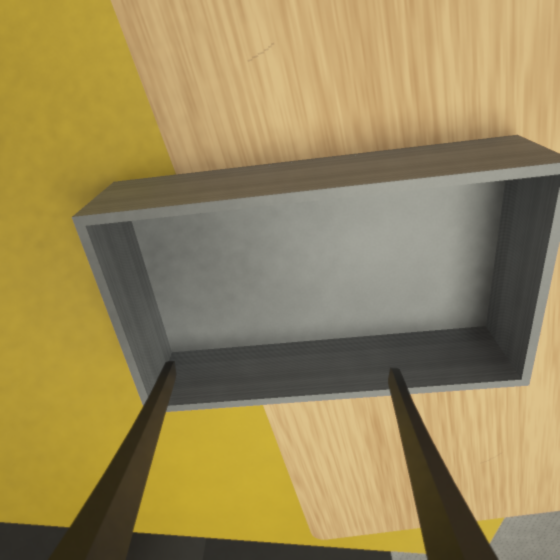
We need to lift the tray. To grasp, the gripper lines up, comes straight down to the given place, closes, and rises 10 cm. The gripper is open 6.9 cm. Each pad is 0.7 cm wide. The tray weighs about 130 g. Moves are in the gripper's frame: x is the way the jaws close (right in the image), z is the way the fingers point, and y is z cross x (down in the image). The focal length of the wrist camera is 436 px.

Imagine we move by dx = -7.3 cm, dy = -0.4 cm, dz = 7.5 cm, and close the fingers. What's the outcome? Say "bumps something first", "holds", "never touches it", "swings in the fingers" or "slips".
holds

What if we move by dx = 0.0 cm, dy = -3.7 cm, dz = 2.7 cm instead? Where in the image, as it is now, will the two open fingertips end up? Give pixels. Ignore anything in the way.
[182, 228] and [389, 233]

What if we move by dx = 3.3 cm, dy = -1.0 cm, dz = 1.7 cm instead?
[278, 314] and [478, 320]

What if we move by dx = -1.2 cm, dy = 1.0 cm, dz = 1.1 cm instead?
[152, 366] and [345, 372]
